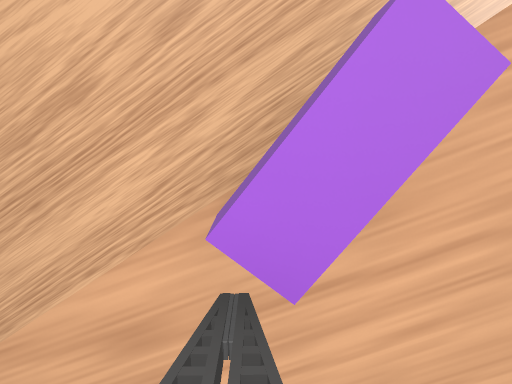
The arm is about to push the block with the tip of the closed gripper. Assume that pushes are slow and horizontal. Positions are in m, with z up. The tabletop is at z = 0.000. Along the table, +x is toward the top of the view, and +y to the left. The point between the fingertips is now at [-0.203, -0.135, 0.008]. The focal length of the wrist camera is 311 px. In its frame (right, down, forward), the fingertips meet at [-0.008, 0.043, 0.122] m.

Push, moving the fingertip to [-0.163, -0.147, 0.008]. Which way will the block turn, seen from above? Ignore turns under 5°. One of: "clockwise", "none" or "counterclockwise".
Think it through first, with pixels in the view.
The push goes from [234, 300] to [265, 201].
In the view, it goes mostly up.
The center of mass is at [336, 152]. Projected to the push's height, it's at [332, 151].
The push's line passes left of the center of mass.
Pushing up, left of the center of mass, turns it clockwise.
Answer: clockwise

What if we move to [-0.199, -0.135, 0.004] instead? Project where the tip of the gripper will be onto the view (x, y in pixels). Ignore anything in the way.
[235, 286]
